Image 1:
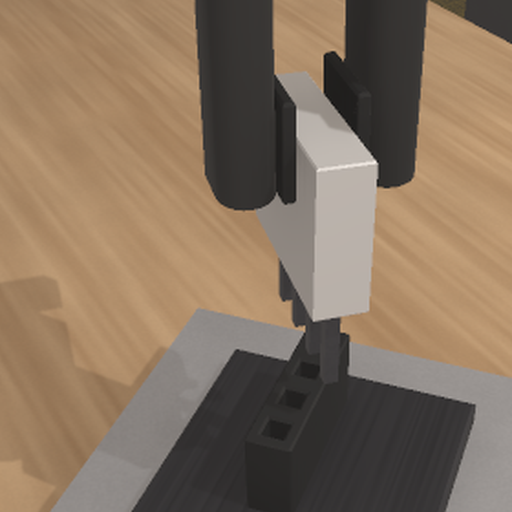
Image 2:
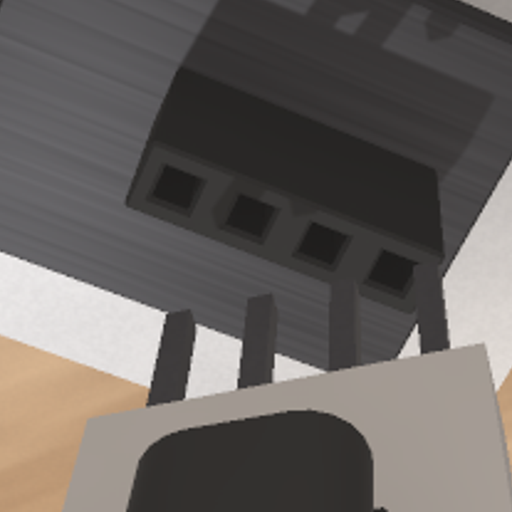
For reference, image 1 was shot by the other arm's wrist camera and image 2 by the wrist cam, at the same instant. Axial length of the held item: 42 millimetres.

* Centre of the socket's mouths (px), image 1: (300,382)
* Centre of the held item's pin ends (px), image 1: (306,335)
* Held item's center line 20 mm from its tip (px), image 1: (308,237)
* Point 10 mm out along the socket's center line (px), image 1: (300,338)
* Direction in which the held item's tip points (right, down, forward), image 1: [-0.03, 0.83, 0.56]
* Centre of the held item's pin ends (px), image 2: (304,297)
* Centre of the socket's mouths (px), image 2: (286,232)
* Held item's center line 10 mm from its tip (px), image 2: (300,372)
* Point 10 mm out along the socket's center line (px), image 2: (278,295)
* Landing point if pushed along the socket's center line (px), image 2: (309,243)
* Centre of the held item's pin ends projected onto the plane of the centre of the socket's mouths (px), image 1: (306,373)
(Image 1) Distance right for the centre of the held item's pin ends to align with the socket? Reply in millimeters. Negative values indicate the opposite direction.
-1
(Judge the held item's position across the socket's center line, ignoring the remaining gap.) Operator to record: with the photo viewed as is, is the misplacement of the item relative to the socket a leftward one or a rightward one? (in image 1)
Rightward
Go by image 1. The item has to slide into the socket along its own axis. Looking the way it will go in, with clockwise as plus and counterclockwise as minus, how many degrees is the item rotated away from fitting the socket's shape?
-37°
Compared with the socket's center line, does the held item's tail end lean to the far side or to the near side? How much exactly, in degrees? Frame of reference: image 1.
1° to the far side
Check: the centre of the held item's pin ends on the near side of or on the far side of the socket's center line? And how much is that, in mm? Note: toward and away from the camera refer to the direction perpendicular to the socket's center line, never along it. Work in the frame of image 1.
2 mm to the far side
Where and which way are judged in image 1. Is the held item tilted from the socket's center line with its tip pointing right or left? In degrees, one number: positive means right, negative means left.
-1
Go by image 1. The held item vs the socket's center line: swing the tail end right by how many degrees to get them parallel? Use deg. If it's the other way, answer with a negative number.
-1
